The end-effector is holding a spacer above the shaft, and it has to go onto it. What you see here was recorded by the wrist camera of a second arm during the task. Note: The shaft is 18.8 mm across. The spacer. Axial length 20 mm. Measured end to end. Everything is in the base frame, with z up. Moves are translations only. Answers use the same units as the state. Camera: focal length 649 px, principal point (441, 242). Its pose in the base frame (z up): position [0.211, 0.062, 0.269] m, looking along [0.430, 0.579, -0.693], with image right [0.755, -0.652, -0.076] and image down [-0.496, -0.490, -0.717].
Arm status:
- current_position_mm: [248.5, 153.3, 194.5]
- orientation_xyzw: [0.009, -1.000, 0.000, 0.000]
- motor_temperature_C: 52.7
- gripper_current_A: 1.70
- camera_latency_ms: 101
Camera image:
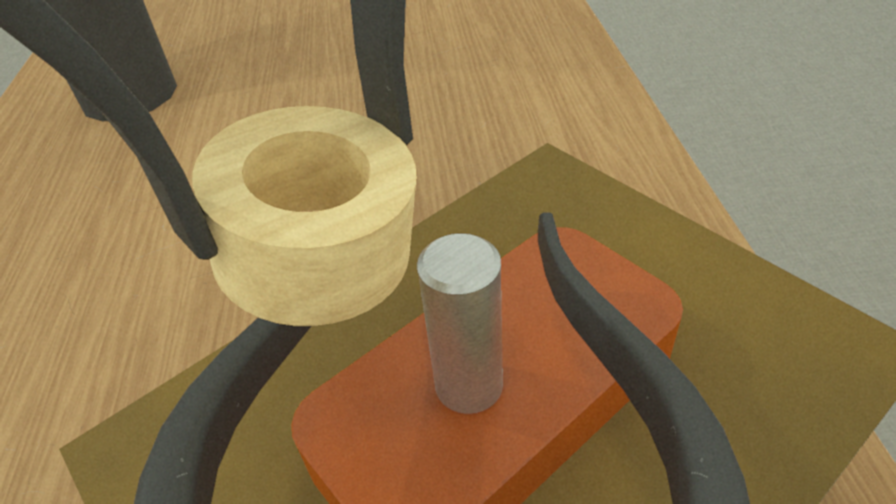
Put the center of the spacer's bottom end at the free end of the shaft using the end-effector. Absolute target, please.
[276.5, 142.3, 179.5]
